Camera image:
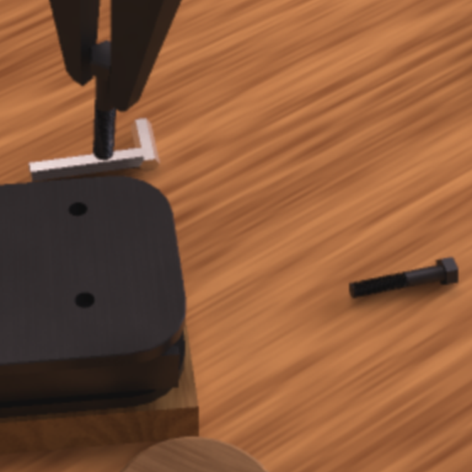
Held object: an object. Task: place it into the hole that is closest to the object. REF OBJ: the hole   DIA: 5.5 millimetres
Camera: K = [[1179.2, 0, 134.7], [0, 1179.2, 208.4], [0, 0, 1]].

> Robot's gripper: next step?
Tilt the object's rear end 3.6° left and 5.1° to the far side, pivoting on its tip. Move the object 7.0 mm left and 1.9 mm to the far side. Then slide it straight in.
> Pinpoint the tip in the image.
[103, 153]
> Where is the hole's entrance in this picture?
[84, 300]
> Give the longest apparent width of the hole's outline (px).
20 px
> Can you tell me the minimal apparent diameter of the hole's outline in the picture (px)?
16 px
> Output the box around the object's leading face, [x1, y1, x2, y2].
[92, 145, 113, 160]
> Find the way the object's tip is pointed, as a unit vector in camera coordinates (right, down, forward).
[-0.05, 0.62, 0.79]
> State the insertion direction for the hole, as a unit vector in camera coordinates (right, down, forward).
[0.02, 0.68, 0.73]
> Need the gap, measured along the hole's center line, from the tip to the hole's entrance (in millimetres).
56.1 mm
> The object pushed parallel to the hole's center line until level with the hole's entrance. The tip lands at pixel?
[111, 303]
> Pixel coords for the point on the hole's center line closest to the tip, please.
[72, 149]
